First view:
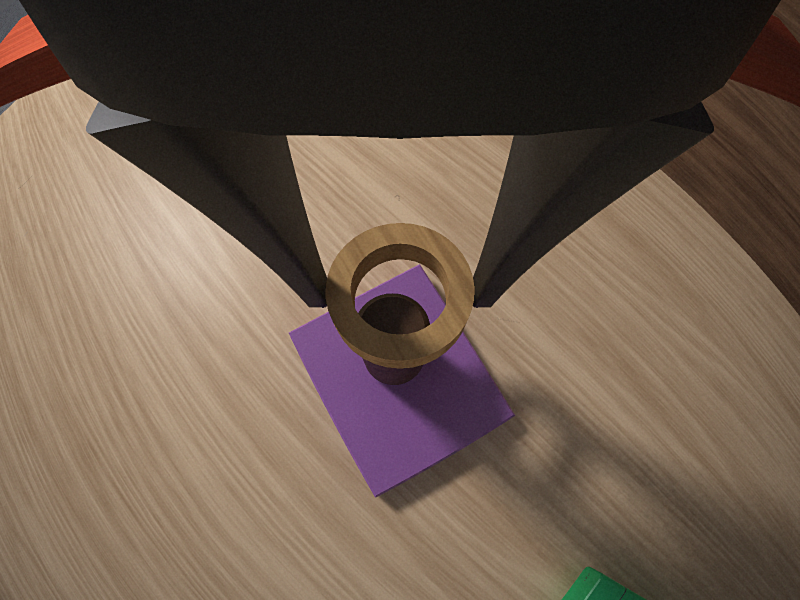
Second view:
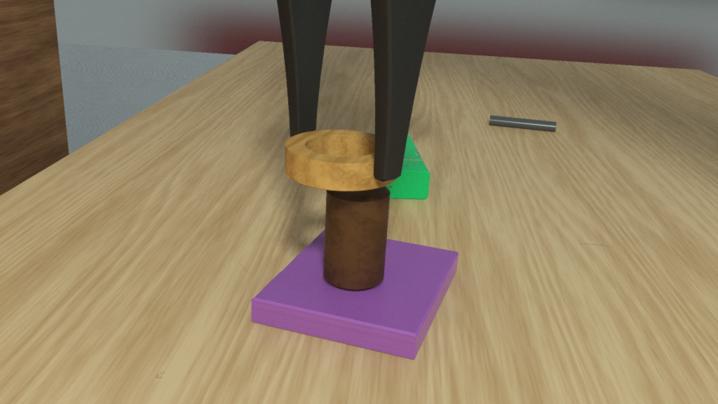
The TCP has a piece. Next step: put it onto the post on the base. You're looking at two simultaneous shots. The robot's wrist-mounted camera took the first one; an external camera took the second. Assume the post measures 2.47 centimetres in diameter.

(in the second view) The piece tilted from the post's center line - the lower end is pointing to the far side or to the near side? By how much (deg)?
Far side, 1°

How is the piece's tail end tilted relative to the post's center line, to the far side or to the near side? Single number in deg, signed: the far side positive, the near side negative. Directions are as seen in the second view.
-1

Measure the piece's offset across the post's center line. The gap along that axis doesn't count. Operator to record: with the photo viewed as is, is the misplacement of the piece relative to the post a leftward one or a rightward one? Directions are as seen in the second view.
Leftward

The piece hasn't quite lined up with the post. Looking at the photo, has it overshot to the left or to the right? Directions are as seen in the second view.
It has overshot to the left.

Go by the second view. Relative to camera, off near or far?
Near

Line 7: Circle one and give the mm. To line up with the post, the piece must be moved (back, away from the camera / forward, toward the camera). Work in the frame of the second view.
Back, away from the camera, 2.5 mm
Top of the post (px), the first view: (391, 327)
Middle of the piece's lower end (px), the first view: (400, 300)
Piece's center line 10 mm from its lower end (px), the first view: (399, 287)
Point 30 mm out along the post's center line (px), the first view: (389, 292)
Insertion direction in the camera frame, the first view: [0.01, 0.35, 0.94]
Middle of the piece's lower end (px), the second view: (341, 171)
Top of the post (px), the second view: (358, 185)
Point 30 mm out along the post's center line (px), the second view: (363, 109)
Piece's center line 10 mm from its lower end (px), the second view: (342, 146)
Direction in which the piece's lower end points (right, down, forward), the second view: [-0.05, 0.93, 0.37]
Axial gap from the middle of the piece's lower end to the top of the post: 6.2 mm
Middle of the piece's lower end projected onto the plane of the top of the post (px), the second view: (340, 187)
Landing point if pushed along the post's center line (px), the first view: (400, 307)

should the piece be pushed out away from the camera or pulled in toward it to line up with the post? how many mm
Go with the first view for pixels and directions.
pulled in toward the camera, 6.6 mm

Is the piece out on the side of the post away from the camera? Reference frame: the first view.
Yes
